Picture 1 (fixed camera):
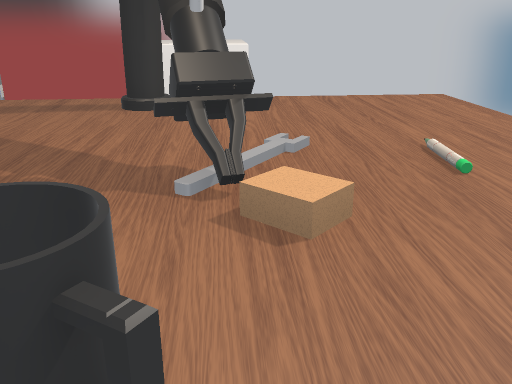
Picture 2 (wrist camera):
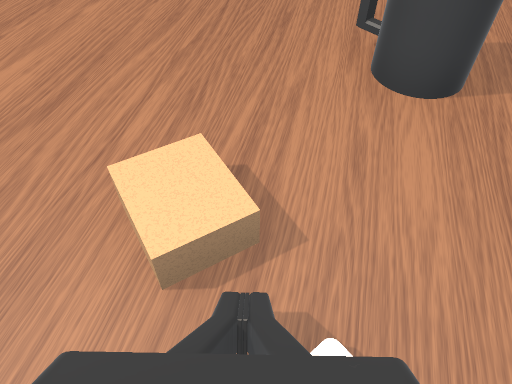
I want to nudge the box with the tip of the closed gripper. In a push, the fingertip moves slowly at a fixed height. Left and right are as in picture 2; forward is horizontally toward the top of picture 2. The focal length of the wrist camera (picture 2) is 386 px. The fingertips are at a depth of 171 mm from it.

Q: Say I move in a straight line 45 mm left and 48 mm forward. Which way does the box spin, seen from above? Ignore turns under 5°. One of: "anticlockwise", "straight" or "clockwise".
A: clockwise

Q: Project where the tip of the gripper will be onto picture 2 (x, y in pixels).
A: [161, 223]

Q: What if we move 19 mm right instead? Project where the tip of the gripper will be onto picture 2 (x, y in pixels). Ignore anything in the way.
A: [287, 310]

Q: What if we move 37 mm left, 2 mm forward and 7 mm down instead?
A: [164, 311]

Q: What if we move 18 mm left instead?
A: [205, 309]

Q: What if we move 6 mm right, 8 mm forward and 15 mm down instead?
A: [257, 308]
